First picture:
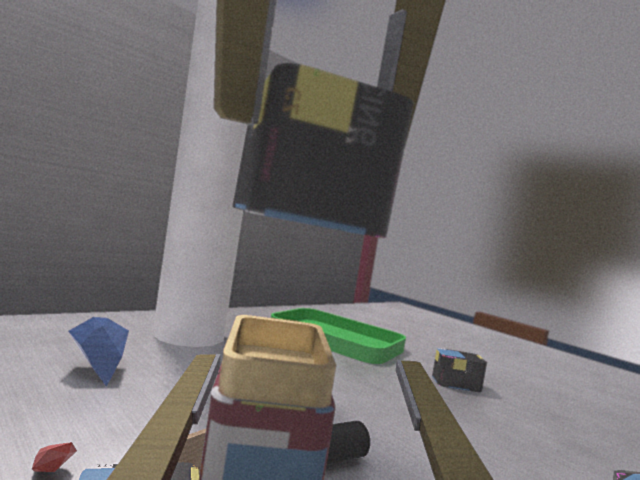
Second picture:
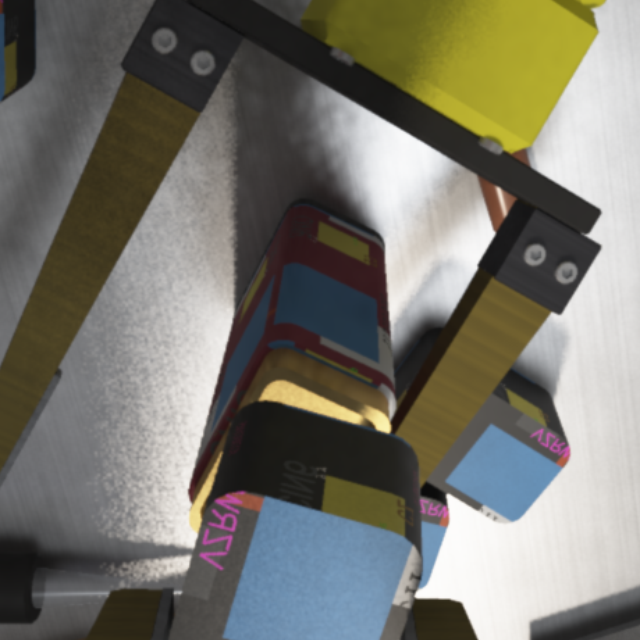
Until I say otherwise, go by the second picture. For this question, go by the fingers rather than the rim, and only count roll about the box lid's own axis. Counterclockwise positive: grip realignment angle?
+13°
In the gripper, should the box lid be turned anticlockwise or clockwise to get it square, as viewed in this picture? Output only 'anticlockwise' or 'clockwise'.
anticlockwise
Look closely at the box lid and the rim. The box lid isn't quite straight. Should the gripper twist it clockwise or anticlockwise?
clockwise
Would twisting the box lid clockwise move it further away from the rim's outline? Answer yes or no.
No
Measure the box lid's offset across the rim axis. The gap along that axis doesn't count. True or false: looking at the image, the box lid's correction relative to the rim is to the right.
False
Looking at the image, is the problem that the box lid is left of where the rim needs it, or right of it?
It's right of it.
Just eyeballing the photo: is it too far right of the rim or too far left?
It's too far right.
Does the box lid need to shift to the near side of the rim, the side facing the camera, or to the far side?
far
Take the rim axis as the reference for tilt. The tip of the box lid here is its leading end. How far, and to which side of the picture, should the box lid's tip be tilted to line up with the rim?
2° to the left
